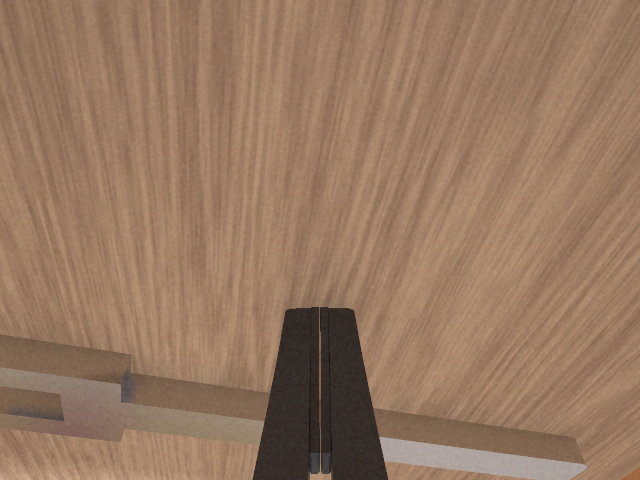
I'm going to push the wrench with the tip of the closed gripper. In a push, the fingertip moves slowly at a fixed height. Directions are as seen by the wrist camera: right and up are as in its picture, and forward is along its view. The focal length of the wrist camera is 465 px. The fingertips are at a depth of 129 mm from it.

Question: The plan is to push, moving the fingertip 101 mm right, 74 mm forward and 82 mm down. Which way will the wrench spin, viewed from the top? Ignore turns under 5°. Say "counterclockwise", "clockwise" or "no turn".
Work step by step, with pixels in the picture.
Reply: The push goes from [319, 317] to [552, 478].
In the picture, it goes mostly right.
The center of mass is at [289, 422].
The push's line passes above the center of mass.
Pushing right, above the center of mass, turns it clockwise.
Answer: clockwise
